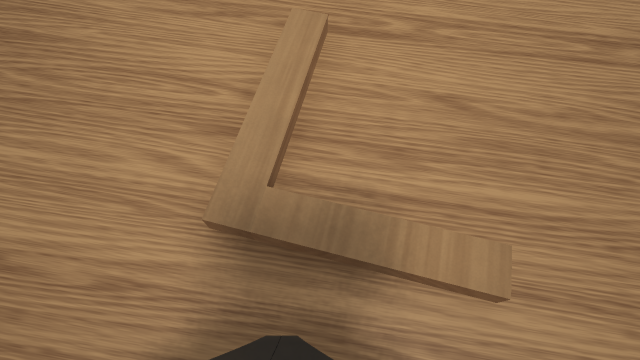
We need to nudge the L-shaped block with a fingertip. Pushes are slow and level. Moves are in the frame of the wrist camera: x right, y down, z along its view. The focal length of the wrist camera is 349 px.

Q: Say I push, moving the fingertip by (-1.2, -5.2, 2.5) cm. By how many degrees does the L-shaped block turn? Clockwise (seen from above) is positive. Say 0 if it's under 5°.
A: 8

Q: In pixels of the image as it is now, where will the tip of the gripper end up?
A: (260, 200)

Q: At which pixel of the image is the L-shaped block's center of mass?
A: (316, 161)
